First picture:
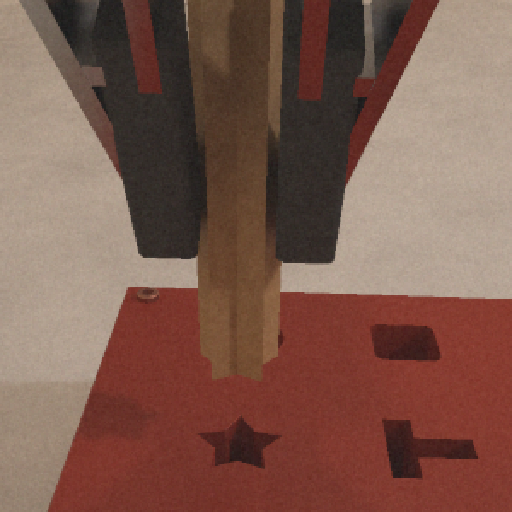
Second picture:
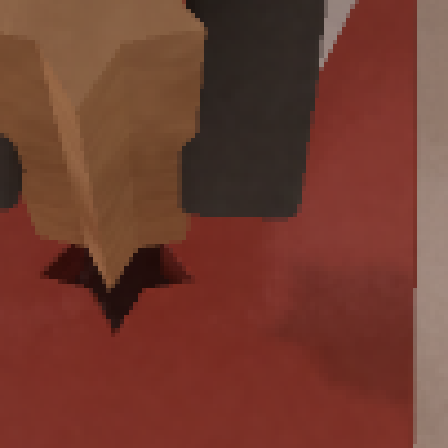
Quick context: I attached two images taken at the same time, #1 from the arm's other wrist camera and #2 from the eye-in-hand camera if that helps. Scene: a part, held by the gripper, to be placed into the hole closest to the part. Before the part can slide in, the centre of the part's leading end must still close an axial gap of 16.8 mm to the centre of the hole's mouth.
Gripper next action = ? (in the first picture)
It's lined up and straight, so guide it straight in.
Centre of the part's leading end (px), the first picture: (238, 361)
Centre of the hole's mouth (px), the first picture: (238, 443)
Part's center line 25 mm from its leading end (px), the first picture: (238, 210)
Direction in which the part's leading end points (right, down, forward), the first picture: [-0.04, 0.81, 0.59]
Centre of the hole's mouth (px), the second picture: (117, 253)
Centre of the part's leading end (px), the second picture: (113, 213)
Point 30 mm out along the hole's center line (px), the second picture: (107, 175)
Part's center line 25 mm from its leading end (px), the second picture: (101, 133)
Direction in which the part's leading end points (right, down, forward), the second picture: [-0.03, 0.04, 1.00]
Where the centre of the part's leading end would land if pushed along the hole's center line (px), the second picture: (118, 253)
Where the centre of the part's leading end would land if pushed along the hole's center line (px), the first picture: (238, 443)
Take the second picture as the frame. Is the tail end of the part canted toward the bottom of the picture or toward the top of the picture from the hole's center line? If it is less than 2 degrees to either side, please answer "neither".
neither
